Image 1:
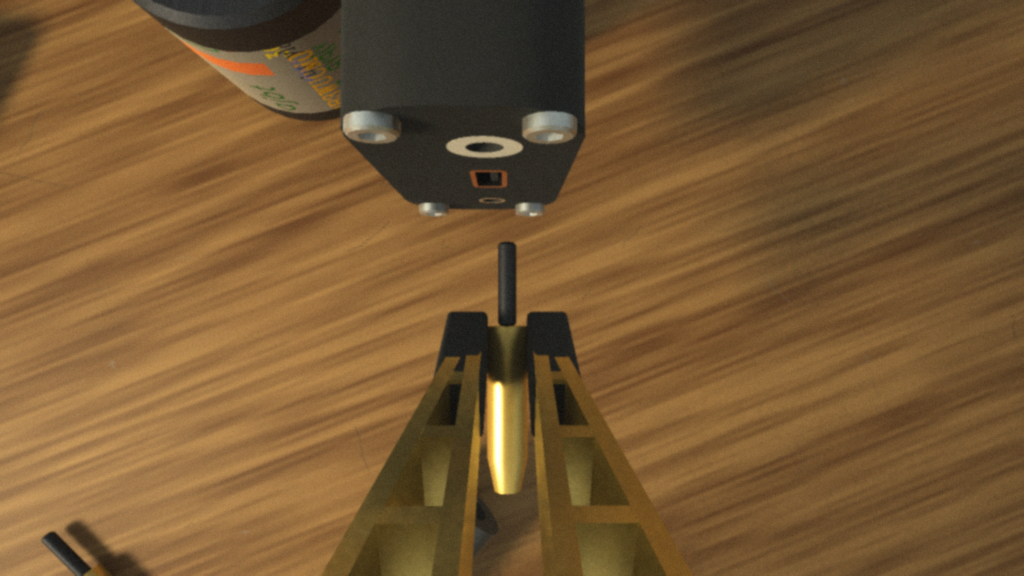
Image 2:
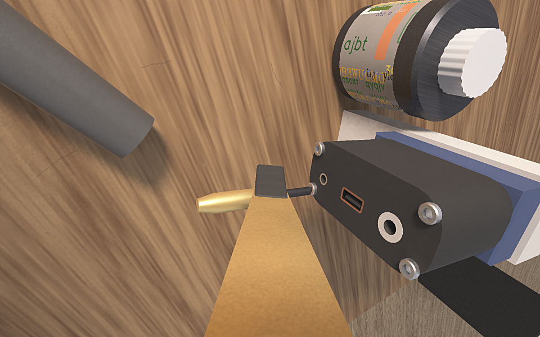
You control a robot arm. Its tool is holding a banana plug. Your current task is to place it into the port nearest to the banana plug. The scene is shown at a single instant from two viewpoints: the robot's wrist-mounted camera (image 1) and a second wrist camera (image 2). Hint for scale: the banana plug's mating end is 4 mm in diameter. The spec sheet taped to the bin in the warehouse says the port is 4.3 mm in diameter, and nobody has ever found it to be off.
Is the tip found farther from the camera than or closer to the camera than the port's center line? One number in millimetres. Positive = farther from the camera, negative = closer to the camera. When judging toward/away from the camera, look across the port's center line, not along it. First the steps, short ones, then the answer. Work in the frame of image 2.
Image 2: tip at [309, 190], port at [323, 179]
Image 1: tip at [507, 242], port at [492, 200]
Let g be the gap along the axis, d the offset away from image 2's camera, and s the offset downward in image 2
s ≈ 4.7 mm
In image 2 it looks 7.0 mm out along the axis: 0.81 g + 0.58 d - 0.01 s = 7.0
In image 1 it looks 8.9 mm out along the axis: 0.98 g + 0.15 d - 0.09 s = 8.9
Solving: g = 9.7 mm, d = -1.4 mm
Answer: -1.4
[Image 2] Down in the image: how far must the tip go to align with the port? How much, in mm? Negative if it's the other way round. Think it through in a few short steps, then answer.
Tip at [309, 190], port at [323, 179]
Gap along the axis ≈ 9.8 mm
Pushed straight in, it lands at [326, 188]
Its miss has a component of 9.6 px down in the image
Scale that way ≈ 2.02 px/mm
Offset = 9.6 / 2.02 = 4.8 mm
Answer: -4.8
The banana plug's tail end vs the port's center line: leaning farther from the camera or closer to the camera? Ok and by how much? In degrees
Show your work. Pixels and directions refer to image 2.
Tip at [309, 190]
50 mm back along its center line: [204, 204]
If it were straight, that would be at [204, 204]
The difference has a component of 0.0 px farther from the camera
At about 0.5 px/mm, that's 0.0 / 0.5 = 0.0 mm
Its tail end leans asin(0.0 / 50) = 0° that way
Answer: 0°
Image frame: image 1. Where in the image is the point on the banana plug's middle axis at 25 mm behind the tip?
[507, 358]
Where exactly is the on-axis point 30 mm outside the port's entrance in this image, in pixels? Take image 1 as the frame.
[492, 335]
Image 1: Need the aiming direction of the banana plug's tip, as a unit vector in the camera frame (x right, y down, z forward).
[0.00, -1.00, 0.03]
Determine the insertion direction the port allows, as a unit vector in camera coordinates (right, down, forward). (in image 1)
[0.00, -1.00, 0.03]
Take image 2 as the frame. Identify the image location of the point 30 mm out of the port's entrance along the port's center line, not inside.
[268, 185]
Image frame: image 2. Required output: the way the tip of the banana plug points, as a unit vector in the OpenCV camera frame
[0.90, -0.08, 0.42]
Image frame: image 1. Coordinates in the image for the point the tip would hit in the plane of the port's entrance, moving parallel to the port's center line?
[507, 197]
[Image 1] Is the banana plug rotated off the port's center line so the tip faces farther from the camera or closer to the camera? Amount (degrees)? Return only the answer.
0°
